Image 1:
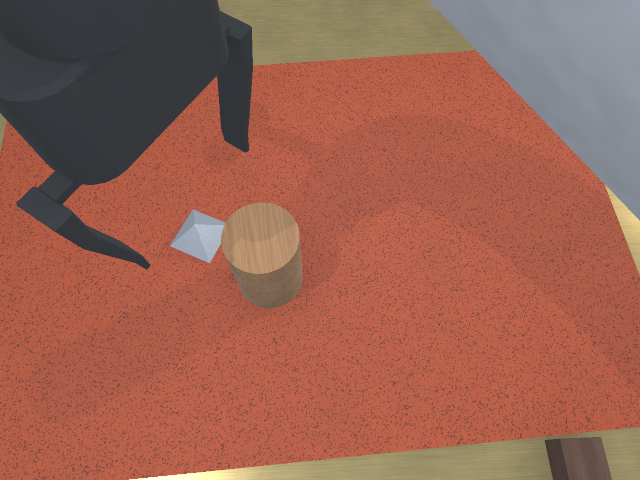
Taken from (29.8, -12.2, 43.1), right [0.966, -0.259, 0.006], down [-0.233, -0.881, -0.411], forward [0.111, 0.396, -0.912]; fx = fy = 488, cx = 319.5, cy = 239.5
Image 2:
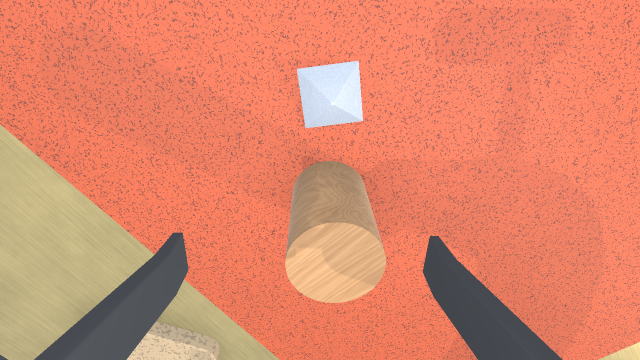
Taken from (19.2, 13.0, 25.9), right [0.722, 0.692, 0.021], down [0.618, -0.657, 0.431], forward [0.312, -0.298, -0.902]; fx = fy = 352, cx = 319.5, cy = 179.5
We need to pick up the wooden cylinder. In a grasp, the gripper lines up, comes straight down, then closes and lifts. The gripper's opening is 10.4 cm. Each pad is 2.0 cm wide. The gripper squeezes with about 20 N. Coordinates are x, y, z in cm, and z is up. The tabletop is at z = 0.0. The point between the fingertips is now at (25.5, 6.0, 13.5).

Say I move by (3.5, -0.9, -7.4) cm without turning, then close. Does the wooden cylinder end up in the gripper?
Yes.

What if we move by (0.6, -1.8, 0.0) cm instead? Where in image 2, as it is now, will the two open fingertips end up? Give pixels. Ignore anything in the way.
(173, 283) and (403, 285)

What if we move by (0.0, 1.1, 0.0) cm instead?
(202, 236) and (447, 239)
